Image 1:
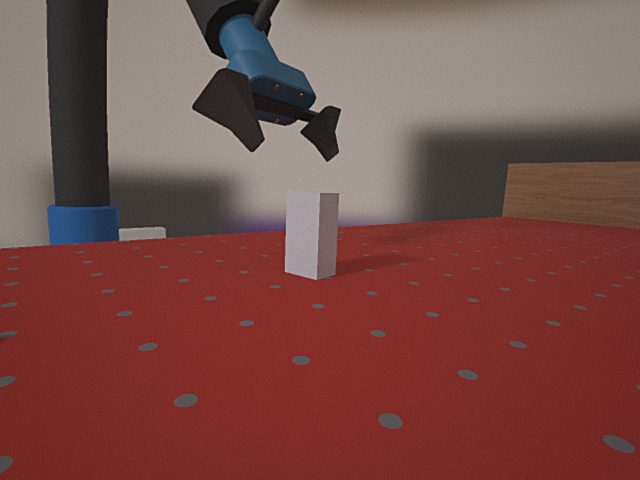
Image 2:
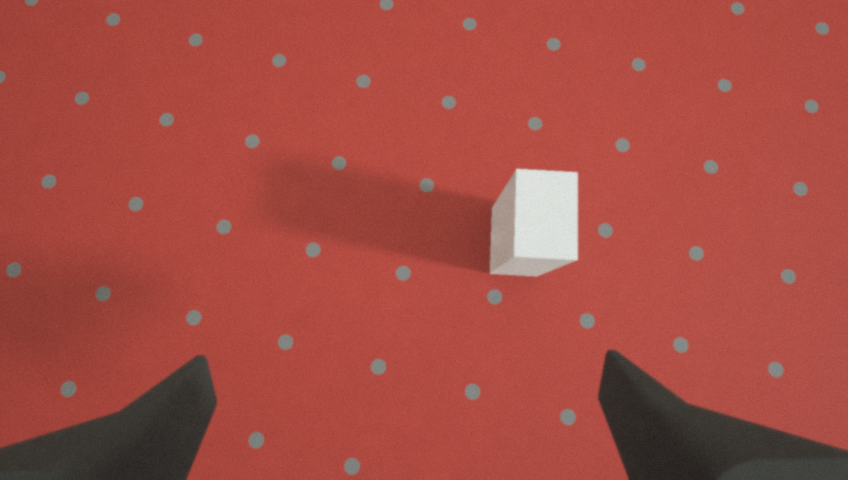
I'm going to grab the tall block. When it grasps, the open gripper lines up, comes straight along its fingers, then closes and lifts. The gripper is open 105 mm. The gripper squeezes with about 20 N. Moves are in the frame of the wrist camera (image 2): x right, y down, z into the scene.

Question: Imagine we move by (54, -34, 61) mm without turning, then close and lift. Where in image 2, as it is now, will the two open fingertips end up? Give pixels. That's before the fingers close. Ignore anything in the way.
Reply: (415, 248) and (683, 245)

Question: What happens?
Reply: It's held firmly, and lifts cleanly.

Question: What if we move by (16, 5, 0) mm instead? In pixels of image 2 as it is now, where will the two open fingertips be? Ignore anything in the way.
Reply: (270, 397) and (659, 392)

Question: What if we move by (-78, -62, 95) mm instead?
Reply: (130, 185) and (359, 183)
